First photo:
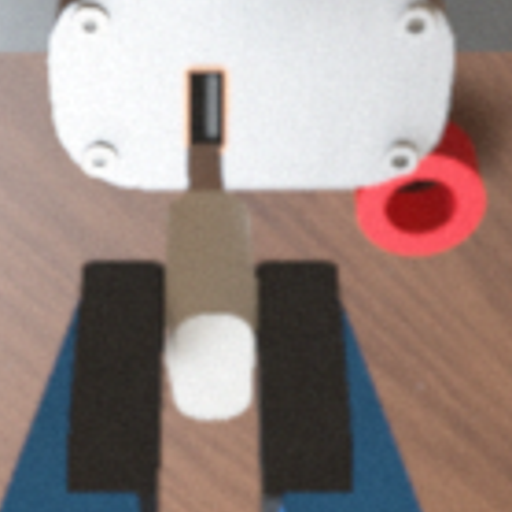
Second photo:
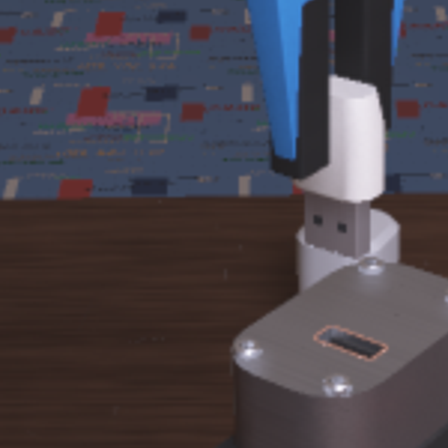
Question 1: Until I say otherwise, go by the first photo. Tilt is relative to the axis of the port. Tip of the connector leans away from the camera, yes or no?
Yes
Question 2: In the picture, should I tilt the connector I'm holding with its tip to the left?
No
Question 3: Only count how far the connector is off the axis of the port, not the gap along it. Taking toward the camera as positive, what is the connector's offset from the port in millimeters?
2.9 mm
